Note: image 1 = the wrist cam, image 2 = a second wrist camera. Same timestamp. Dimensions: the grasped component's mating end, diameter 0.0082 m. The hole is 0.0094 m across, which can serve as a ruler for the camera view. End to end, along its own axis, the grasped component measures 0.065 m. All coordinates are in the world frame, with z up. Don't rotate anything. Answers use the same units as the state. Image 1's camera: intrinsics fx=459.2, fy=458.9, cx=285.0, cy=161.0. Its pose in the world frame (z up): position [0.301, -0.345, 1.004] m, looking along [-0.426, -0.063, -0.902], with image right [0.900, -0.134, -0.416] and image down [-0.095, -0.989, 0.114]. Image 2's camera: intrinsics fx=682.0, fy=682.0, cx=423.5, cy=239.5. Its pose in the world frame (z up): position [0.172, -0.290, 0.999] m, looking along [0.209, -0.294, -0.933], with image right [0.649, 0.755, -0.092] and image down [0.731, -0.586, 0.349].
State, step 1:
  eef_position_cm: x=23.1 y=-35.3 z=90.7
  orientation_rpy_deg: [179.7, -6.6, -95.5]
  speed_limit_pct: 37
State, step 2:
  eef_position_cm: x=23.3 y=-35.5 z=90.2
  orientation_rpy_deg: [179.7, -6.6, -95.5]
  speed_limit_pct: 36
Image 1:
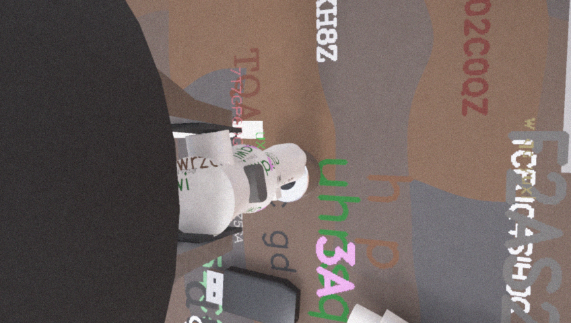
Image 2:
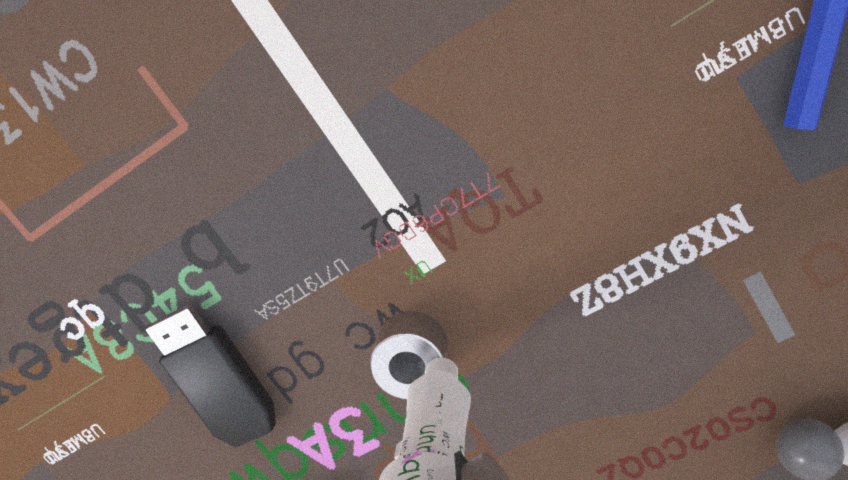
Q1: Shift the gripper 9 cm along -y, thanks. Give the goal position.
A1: x=23.3 y=-44.5 z=90.2

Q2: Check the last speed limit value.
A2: 36%

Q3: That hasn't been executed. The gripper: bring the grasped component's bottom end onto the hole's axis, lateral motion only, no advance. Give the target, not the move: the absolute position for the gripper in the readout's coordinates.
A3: x=22.7 y=-36.2 z=90.2

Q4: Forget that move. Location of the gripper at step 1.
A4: x=23.1 y=-35.3 z=90.7
